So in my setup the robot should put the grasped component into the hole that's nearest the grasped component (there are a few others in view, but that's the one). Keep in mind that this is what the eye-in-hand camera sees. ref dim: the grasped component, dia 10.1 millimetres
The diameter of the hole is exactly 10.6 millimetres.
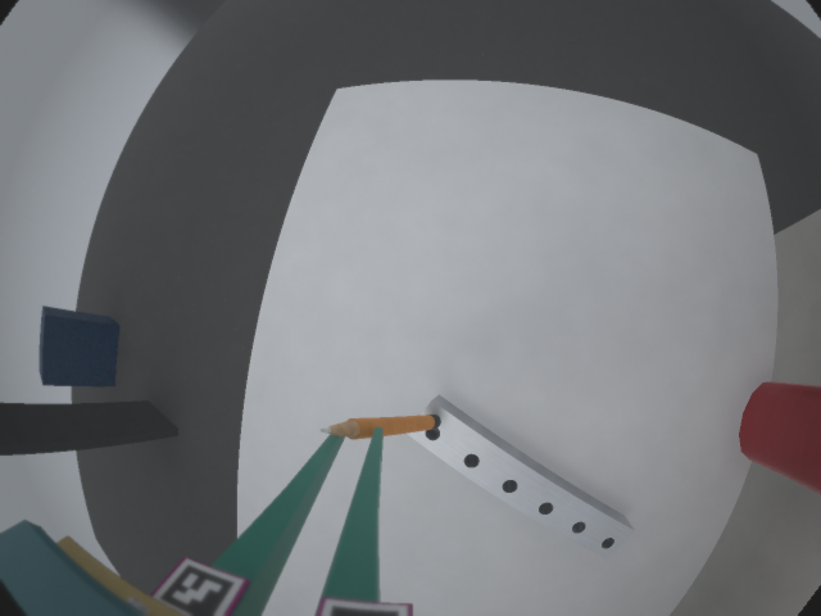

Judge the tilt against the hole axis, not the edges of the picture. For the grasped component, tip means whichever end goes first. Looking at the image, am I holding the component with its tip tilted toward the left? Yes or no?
No
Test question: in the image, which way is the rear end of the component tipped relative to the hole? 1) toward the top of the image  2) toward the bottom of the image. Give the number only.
1
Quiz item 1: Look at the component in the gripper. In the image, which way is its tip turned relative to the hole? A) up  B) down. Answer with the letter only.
B
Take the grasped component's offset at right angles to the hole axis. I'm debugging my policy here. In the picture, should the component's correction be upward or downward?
Downward
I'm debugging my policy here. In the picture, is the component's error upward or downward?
Upward
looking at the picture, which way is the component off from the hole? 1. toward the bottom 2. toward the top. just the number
2
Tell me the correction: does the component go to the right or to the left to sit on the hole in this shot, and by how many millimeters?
To the left, 1.9 millimeters
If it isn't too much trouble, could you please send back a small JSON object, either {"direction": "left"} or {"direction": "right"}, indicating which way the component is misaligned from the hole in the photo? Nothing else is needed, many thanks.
{"direction": "right"}
